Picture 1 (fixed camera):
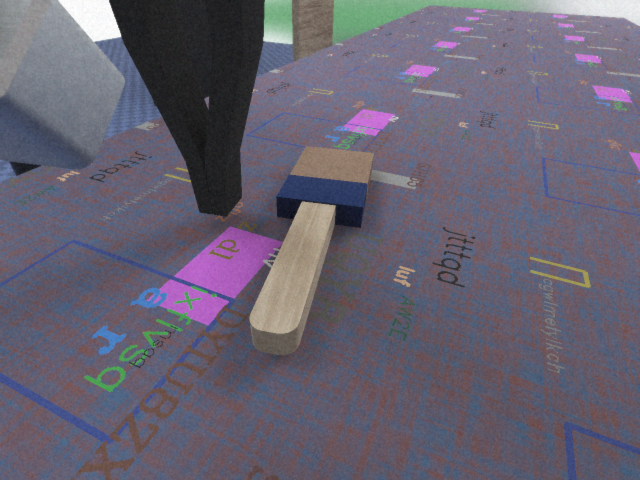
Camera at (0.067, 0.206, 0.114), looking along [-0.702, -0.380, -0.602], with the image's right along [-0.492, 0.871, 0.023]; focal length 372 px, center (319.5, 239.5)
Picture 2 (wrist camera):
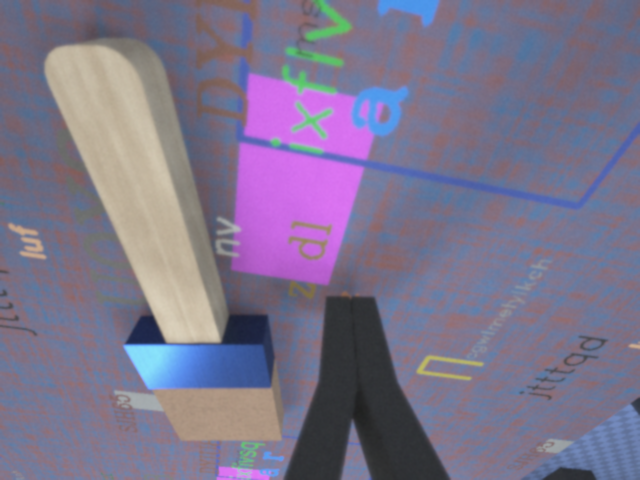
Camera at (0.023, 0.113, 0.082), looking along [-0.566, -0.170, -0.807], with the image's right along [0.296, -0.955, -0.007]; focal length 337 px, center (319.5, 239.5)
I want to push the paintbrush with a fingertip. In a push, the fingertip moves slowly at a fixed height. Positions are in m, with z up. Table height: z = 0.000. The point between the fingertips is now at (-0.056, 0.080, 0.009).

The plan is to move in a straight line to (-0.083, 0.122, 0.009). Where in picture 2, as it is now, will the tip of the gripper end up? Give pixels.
(208, 344)

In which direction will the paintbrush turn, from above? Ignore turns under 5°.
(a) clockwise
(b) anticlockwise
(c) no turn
c
